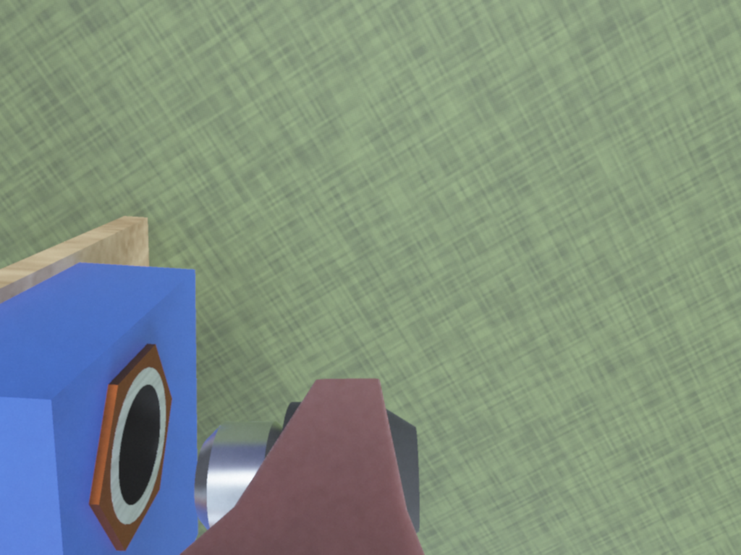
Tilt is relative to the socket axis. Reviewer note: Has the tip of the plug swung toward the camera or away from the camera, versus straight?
The tip has swung 4° away from the camera.
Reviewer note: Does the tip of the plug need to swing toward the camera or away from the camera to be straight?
The tip needs to swing 4° toward the camera.
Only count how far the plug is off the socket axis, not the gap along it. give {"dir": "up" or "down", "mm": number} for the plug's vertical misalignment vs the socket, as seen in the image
{"dir": "down", "mm": 5.1}
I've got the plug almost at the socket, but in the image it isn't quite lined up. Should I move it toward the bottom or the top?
top
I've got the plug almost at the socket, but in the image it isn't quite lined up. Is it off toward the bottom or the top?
bottom
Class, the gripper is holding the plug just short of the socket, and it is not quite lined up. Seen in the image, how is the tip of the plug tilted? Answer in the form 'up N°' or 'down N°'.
down 4°
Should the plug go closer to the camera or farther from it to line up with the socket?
Closer
